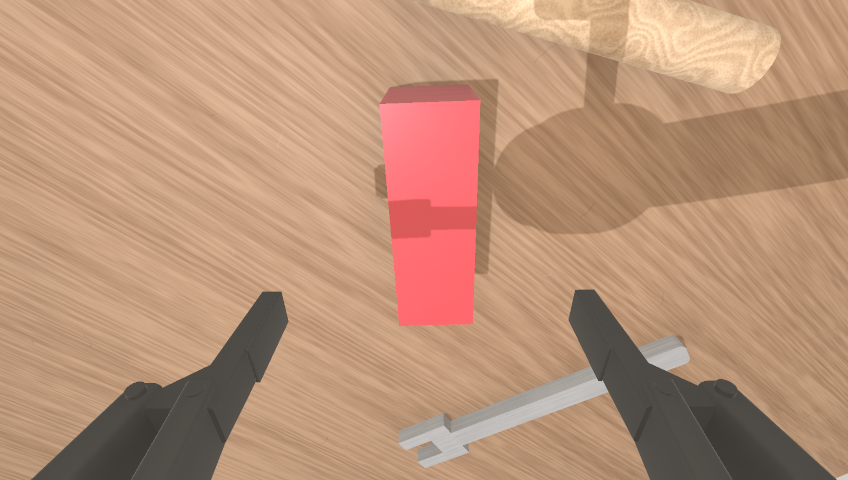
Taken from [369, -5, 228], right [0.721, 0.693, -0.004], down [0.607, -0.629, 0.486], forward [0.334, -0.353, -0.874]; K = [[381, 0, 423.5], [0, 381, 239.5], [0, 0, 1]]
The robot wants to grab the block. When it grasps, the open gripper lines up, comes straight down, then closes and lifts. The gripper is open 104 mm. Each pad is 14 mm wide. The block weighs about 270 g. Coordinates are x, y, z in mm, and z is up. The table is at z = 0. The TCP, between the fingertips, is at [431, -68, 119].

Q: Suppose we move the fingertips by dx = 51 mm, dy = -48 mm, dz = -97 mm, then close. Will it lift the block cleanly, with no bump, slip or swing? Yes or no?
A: Yes

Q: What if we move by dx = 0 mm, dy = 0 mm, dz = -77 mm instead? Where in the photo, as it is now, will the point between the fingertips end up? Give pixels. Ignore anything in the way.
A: [427, 215]

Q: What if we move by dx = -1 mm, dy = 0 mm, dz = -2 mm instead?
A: [426, 302]

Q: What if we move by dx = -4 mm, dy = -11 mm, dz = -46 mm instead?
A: [404, 251]

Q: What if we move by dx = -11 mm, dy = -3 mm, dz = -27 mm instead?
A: [403, 254]

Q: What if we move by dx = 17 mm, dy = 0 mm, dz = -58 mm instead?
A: [451, 252]

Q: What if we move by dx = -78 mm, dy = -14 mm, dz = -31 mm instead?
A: [252, 162]

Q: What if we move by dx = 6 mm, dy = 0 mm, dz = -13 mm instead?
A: [438, 293]

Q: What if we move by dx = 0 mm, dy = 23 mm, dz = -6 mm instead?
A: [472, 258]
